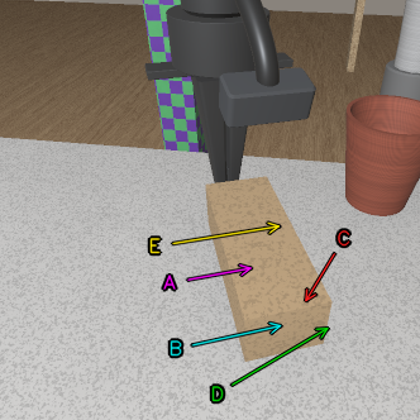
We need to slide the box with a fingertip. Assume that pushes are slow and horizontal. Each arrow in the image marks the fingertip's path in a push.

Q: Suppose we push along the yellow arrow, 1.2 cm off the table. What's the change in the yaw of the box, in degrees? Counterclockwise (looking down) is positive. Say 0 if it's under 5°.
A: -44
